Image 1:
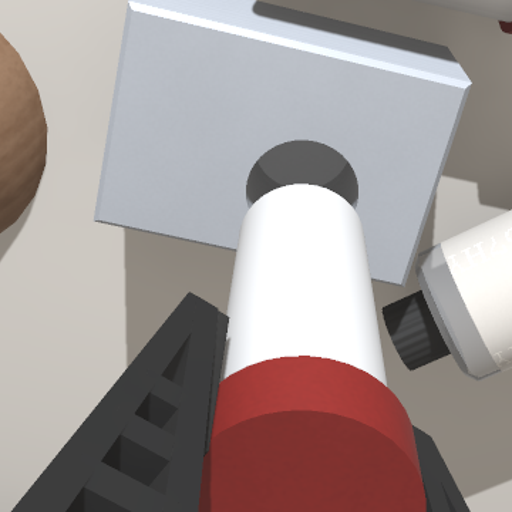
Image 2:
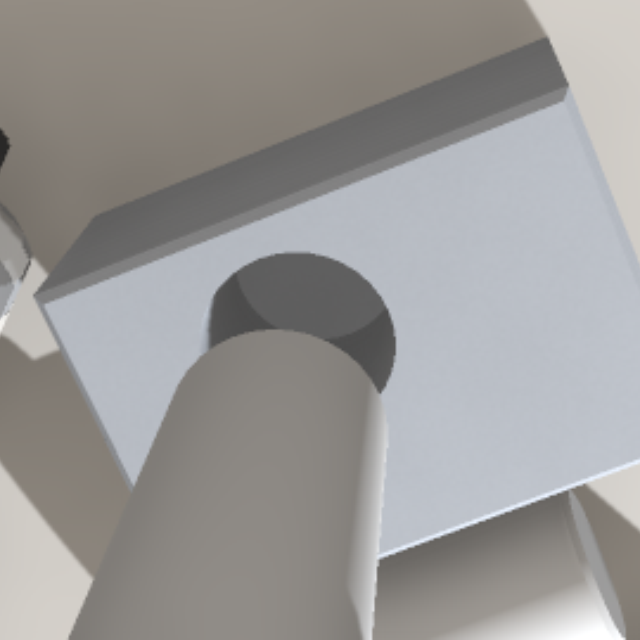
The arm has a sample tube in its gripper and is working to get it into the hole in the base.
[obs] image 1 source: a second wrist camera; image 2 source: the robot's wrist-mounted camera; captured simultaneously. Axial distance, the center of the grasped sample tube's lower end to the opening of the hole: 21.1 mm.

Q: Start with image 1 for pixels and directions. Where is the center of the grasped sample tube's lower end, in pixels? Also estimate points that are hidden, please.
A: (301,239)
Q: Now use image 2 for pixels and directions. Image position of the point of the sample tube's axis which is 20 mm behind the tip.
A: (252,532)
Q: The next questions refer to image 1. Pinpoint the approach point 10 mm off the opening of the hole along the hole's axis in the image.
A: (302,213)
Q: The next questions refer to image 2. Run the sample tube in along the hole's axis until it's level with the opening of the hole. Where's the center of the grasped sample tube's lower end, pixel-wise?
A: (298,345)
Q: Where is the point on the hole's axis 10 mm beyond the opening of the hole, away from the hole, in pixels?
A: (289,381)
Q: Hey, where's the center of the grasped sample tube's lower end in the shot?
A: (278,428)
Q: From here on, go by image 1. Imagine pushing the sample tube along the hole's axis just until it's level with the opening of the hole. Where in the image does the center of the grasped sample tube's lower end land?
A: (302,192)
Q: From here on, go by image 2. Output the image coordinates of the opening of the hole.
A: (297,345)
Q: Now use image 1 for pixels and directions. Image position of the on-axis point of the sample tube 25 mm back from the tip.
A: (301,313)
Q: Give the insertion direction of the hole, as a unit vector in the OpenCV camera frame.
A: [0.00, -0.38, 0.92]
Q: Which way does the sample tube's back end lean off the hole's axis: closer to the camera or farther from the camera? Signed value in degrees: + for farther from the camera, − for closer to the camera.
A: 0
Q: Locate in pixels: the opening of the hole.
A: (302,193)
